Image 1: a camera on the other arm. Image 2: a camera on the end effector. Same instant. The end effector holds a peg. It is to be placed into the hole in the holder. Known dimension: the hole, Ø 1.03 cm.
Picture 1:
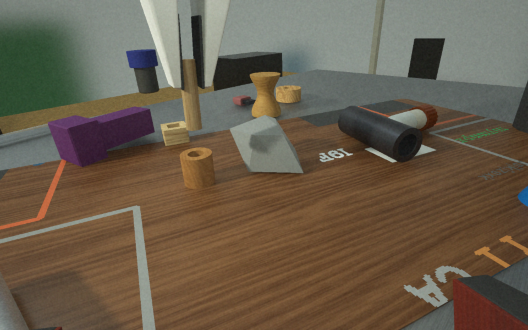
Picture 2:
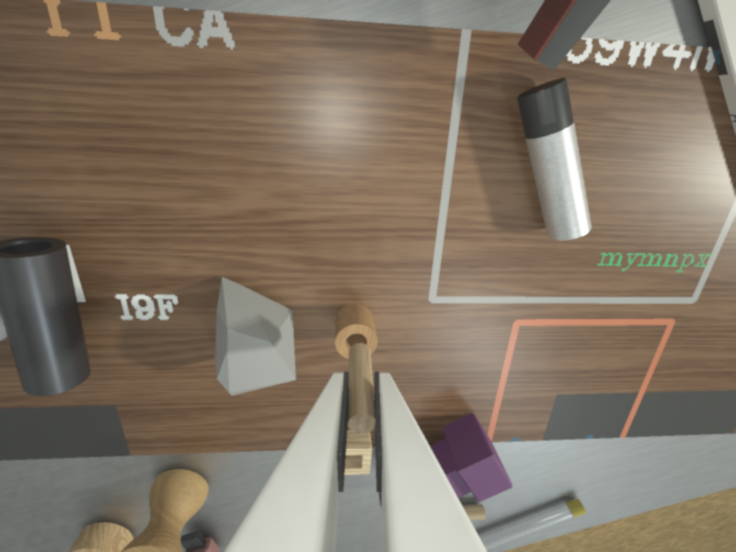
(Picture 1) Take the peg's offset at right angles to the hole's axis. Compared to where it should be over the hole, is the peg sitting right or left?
right
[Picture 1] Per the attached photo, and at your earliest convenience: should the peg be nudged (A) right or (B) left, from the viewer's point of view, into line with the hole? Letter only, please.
B
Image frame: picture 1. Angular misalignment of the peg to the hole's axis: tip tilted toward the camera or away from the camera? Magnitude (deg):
3° toward
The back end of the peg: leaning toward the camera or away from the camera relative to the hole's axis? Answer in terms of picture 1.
away
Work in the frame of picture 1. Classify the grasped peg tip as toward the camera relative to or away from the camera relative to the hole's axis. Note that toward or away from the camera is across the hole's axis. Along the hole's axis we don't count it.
toward
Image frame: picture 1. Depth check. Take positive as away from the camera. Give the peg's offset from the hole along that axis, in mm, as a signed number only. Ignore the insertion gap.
-7.9
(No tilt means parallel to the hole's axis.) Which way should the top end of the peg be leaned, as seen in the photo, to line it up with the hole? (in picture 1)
Left
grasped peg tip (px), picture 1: (194, 128)
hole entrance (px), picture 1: (195, 153)
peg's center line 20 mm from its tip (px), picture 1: (190, 93)
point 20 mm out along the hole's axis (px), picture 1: (191, 123)
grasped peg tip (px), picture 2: (359, 351)
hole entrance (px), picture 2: (356, 342)
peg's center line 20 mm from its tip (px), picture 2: (360, 385)
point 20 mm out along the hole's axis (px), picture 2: (359, 369)
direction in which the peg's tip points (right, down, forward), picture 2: [-0.04, -0.43, 0.90]
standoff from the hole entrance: 18.9 mm
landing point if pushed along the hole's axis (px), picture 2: (357, 328)
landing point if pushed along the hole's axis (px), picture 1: (198, 158)
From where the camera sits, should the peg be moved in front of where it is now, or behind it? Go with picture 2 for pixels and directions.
behind
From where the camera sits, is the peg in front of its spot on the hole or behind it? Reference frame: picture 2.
in front
